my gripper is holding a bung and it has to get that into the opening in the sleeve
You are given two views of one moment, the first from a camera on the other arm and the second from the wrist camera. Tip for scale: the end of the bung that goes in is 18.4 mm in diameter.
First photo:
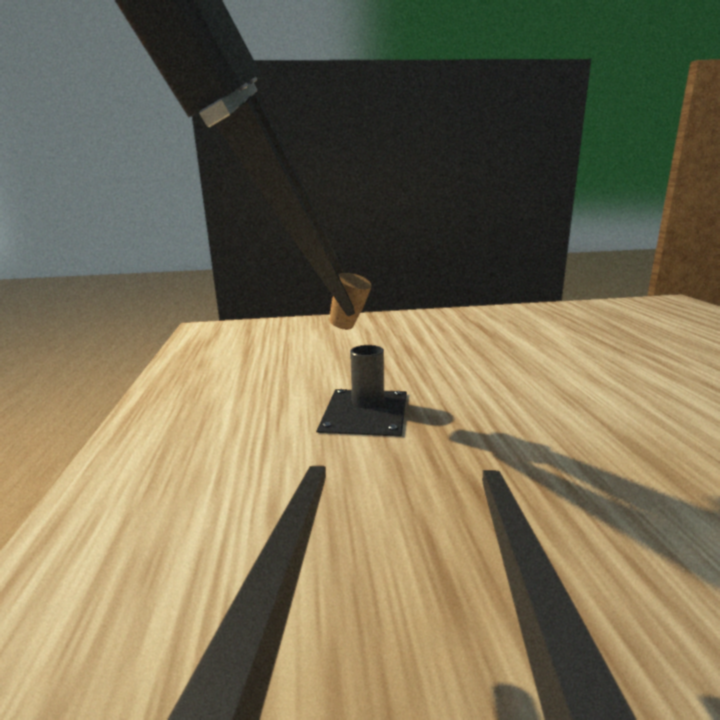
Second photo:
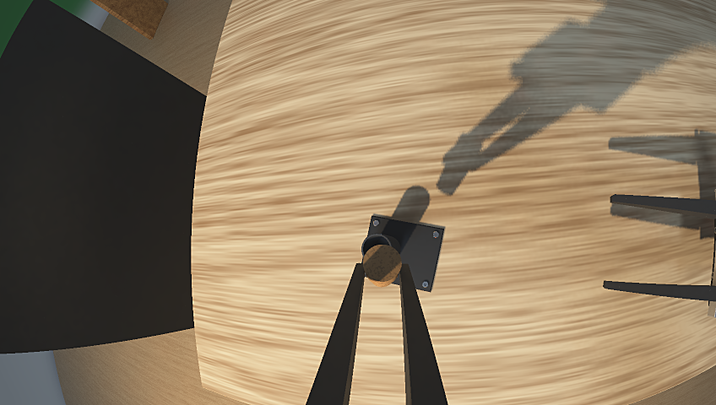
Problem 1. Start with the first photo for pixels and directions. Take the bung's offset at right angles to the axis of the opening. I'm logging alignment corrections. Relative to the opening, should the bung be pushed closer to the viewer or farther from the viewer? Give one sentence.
It should be pushed farther from the viewer.
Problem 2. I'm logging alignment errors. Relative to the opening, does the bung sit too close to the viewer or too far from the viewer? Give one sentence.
It sits too close to the viewer.
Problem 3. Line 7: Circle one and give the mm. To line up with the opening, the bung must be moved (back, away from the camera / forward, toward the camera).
Back, away from the camera, 10 mm
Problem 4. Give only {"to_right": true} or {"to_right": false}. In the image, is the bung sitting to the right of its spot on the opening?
{"to_right": false}
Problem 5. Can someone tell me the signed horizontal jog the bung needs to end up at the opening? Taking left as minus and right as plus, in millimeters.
+15 mm
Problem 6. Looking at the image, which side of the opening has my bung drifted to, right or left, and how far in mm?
Left, 15 mm
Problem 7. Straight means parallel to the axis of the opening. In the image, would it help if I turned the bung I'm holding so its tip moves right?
Yes
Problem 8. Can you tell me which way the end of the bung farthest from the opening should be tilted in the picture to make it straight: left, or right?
Left
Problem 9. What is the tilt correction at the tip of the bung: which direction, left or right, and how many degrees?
Right, 18°
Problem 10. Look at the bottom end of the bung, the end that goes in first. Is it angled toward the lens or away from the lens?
away
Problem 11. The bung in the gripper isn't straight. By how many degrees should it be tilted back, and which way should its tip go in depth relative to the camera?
12°, tip toward the camera
